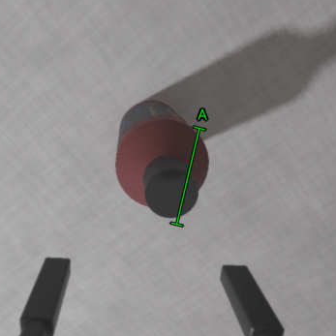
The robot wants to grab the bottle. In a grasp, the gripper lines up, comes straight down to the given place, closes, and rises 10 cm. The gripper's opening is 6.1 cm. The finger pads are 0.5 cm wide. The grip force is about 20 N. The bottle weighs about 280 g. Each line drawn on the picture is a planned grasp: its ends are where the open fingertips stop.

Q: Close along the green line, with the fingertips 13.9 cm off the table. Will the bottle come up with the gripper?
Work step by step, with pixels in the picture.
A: Open fingertips: (176, 224) and (199, 128)
Way in: clear.
The fingers overlap it by 2.3 cm from their tips.
They meet a corner or a slope.
That's too steep for friction to hold.
Answer: No
